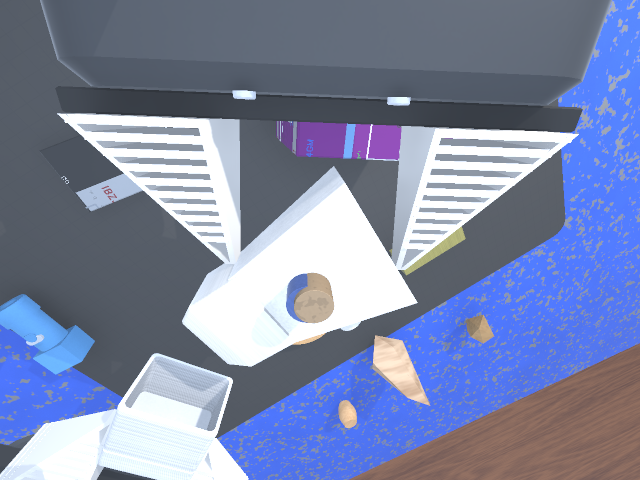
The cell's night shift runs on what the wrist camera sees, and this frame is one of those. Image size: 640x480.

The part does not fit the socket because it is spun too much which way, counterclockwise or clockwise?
counterclockwise
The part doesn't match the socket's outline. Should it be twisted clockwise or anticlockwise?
clockwise
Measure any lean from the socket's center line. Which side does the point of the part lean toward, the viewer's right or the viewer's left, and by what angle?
The viewer's left, 30°
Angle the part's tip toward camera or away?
away
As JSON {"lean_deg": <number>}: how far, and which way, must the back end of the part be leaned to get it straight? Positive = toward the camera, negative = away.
{"lean_deg": 2}
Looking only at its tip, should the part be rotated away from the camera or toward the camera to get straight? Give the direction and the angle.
Away from the camera, 2°
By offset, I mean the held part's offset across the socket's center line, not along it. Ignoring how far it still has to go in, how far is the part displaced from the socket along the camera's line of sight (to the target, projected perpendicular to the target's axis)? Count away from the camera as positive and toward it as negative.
+4.0 mm
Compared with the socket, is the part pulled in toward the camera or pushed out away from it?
Pushed out
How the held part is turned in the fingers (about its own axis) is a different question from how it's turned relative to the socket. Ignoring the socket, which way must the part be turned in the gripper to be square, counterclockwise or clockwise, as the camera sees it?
It must be turned clockwise in the gripper.
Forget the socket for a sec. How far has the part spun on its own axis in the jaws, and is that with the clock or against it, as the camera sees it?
7 degrees against the clock
